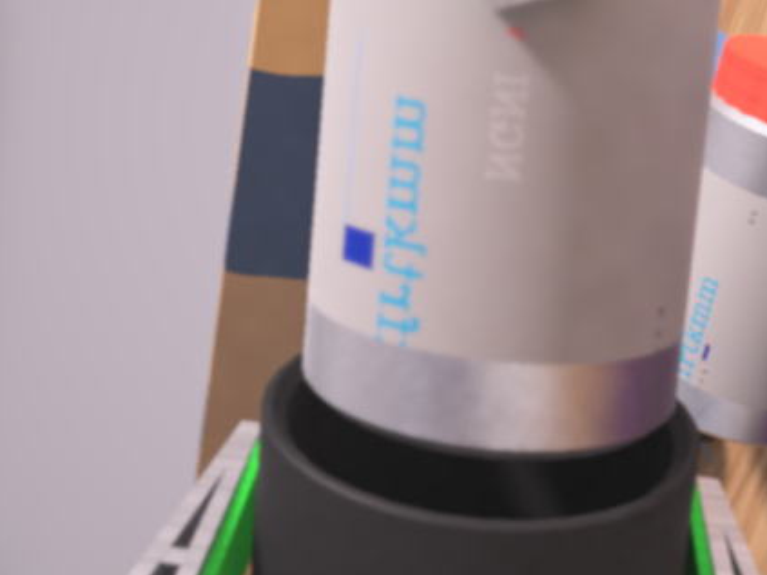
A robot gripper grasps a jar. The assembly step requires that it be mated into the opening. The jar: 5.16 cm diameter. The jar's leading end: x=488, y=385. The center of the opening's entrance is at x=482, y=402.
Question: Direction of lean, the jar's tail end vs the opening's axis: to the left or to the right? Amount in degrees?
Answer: 0°

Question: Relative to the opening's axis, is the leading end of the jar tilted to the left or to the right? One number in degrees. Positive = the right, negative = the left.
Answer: 0

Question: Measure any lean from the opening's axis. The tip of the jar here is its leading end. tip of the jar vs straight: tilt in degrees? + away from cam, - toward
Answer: -4°

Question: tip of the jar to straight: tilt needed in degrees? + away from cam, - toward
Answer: +4°

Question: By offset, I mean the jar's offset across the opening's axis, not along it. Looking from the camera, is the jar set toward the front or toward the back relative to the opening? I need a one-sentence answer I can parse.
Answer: It is set toward the front.

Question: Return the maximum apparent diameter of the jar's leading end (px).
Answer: 343 px

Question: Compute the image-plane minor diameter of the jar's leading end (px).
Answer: 123 px

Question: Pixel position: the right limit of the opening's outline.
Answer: x=674, y=422

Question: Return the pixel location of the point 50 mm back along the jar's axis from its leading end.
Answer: x=522, y=28

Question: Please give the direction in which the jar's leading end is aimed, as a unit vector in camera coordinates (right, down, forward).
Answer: [-0.09, 0.99, 0.09]

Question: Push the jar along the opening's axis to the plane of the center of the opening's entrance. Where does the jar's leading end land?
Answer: x=486, y=406

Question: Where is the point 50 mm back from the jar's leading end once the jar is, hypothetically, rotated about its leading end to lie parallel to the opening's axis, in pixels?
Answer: x=524, y=29

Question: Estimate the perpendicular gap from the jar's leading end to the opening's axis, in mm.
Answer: 1.4 mm
